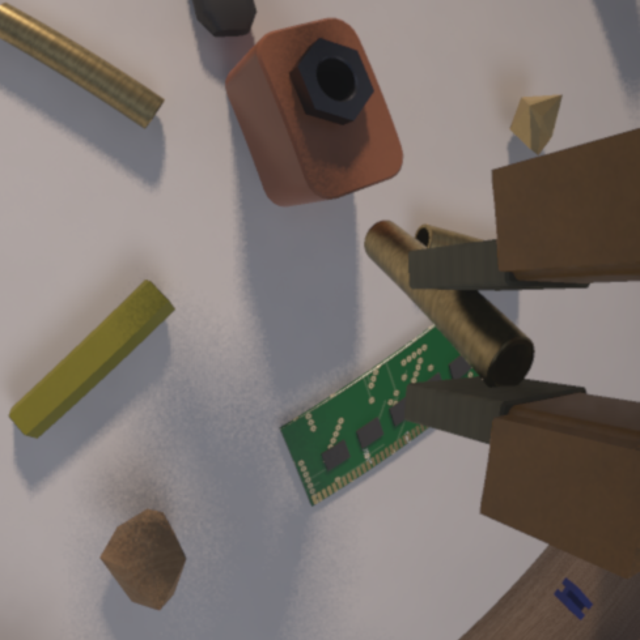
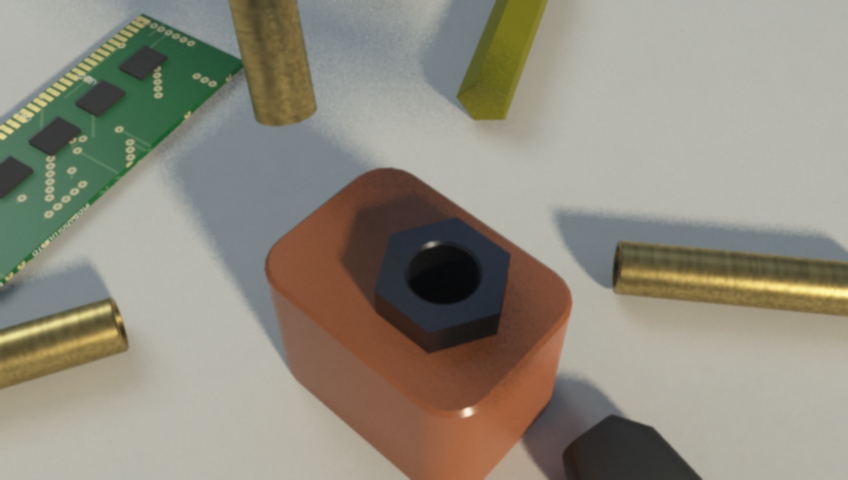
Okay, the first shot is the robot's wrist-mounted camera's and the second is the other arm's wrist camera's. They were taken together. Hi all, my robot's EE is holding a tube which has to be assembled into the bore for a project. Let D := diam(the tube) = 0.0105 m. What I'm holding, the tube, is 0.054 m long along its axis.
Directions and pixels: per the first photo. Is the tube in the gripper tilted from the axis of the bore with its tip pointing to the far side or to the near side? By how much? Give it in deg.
Far side, 10°
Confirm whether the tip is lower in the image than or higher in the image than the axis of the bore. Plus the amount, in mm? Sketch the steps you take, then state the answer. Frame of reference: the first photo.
Tip at (383, 241), bore at (337, 78)
Gap along the axis ≈ 3.5 mm
Pushed straight in, it lands at (375, 241)
Its miss has a component of 168.2 px toward the bottom of the picture
Scale that way ≈ 4.22 px/mm
Offset = 168.2 / 4.22 = 39.9 mm
Answer: Lower, 39.9 mm
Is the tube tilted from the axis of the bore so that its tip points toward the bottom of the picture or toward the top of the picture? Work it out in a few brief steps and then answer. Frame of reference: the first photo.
Tip at (383, 241)
50 mm back along its center line: (500, 354)
If it were straight, that would be at (534, 244)
The difference has a component of 97.2 px toward the bottom of the picture
At about 6.11 px/mm, that's 97.2 / 6.11 = 15.9 mm
Its back end leans asin(15.9 / 50) = 19° that way, so its tip points toward the top of the picture
Answer: Up
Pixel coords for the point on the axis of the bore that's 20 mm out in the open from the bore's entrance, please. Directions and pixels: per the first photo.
(377, 53)
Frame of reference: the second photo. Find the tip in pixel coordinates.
(286, 112)
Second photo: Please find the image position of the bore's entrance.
(443, 272)
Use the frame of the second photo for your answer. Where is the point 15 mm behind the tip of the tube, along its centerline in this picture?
(268, 26)
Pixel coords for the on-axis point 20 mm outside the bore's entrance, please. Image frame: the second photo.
(445, 186)
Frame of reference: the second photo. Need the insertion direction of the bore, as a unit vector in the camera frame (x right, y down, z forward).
[0.00, 0.60, 0.80]
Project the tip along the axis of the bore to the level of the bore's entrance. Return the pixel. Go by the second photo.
(288, 127)
